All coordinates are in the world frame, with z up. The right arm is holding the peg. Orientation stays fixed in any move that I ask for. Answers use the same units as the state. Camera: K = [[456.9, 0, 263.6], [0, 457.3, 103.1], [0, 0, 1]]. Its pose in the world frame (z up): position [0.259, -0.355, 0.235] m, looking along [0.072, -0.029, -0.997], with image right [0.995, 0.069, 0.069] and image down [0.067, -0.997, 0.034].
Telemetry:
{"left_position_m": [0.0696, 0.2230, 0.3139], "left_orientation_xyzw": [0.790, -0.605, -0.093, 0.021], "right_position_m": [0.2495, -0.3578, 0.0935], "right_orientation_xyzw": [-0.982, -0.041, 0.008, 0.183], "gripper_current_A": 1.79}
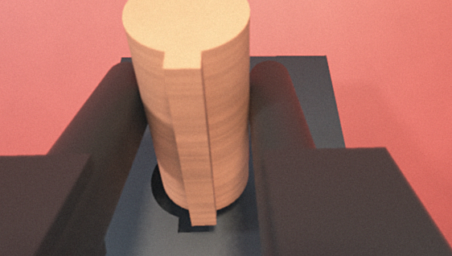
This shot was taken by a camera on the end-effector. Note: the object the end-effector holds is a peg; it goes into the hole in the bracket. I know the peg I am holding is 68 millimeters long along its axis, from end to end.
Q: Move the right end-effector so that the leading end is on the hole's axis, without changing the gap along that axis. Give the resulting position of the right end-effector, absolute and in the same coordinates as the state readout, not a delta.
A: [0.2452, -0.3557, 0.0912]

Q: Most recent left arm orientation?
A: [0.790, -0.605, -0.093, 0.021]
